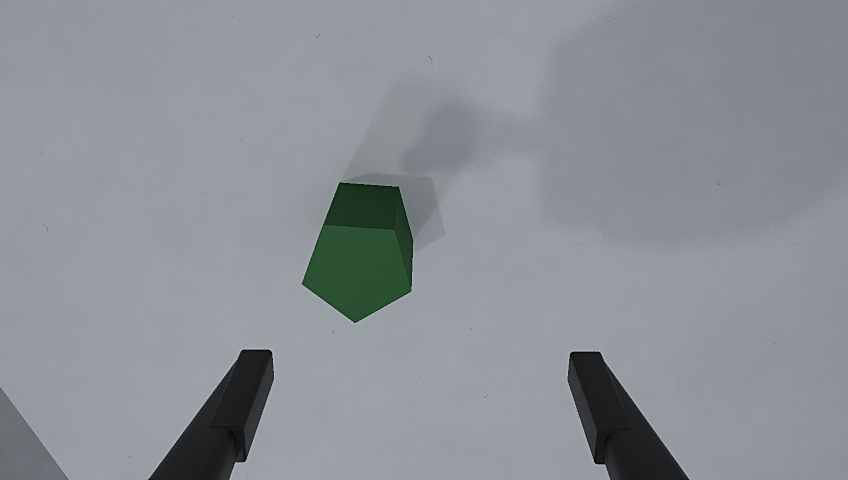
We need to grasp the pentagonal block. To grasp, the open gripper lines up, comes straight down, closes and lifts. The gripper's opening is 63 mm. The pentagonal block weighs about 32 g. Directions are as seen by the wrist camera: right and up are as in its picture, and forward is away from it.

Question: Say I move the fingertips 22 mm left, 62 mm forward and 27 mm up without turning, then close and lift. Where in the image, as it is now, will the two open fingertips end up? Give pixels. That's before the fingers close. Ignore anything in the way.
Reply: [241, 239] and [454, 240]

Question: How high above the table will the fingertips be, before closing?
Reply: 54 mm

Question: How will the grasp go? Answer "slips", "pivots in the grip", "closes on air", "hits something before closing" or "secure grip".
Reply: closes on air
